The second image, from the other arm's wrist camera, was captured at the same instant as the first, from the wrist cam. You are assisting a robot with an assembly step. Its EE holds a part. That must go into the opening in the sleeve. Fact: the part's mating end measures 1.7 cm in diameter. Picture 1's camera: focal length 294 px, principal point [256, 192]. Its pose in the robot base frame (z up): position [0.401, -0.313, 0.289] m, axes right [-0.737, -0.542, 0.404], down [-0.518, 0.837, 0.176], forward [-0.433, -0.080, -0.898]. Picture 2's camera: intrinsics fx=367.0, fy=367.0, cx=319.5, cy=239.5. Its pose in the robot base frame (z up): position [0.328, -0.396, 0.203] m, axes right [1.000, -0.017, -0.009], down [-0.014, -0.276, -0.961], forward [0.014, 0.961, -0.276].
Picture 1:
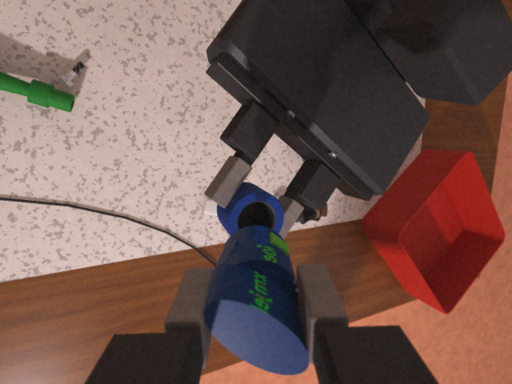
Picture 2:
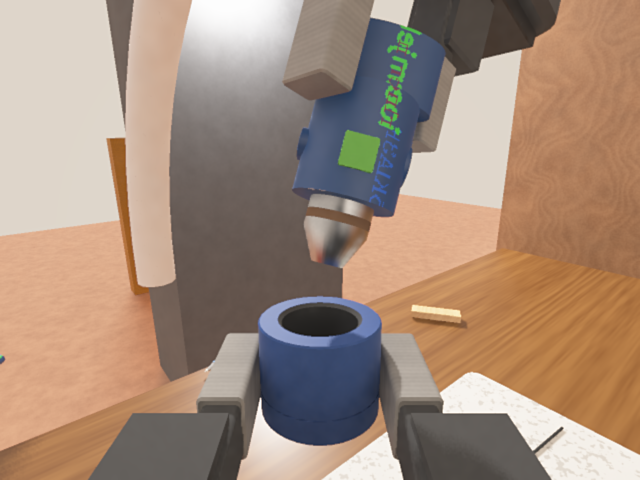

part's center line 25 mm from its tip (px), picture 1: [255, 267]
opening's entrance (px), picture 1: [257, 221]
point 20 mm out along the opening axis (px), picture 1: [273, 235]
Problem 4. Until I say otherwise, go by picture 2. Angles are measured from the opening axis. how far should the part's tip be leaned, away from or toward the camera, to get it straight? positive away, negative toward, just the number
+14°
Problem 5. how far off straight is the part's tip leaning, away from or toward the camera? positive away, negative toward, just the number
-14°
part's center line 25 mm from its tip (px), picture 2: [350, 171]
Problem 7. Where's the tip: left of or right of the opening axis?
right
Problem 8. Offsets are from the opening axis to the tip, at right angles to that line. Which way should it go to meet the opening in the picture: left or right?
Left
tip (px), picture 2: [327, 264]
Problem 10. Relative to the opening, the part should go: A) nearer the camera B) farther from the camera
A
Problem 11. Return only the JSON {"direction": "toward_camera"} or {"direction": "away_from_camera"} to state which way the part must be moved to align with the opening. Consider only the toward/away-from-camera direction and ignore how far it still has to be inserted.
{"direction": "toward_camera"}
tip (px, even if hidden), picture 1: [255, 239]
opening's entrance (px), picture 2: [319, 317]
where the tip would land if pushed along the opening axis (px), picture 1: [246, 230]
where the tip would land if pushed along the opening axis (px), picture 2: [326, 307]
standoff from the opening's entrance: 11.9 mm
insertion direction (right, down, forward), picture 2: [0.00, 0.98, 0.20]
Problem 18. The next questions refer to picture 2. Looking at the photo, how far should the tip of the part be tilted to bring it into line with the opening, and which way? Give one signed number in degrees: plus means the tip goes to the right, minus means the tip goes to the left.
14°
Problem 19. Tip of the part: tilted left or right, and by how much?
Left by 14°
